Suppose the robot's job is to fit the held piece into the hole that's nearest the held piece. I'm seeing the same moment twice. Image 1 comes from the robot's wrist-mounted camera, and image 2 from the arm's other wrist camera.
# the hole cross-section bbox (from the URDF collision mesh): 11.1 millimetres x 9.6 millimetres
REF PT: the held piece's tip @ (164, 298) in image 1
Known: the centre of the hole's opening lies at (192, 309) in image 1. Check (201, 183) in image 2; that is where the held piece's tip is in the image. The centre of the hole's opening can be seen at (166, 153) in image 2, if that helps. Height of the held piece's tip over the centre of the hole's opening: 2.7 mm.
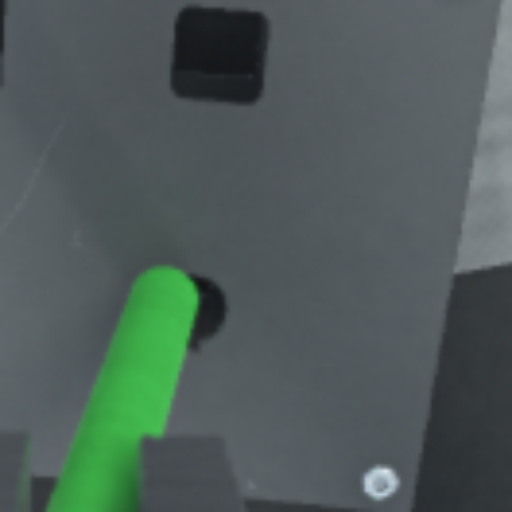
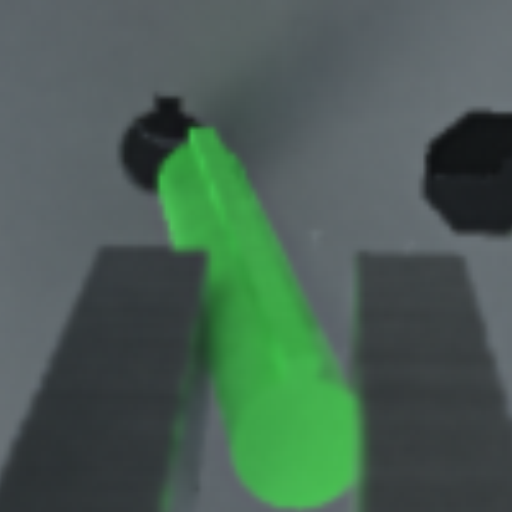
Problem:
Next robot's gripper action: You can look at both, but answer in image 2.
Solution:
Tilt the held piece's rear end 5.5° left and 5.0° farther from the camera, pivoting on its leading end. Roll it 3.5° clockwise, as seen from its rear end. Move the held piece 4 mm left and 2 mm closer to the camera. Then guide it straight in.
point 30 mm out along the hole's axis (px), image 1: (190, 394)
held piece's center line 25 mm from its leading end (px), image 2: (225, 245)
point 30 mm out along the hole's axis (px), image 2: (155, 249)
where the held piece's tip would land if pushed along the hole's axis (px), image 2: (202, 175)
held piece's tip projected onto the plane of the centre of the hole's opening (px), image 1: (164, 292)
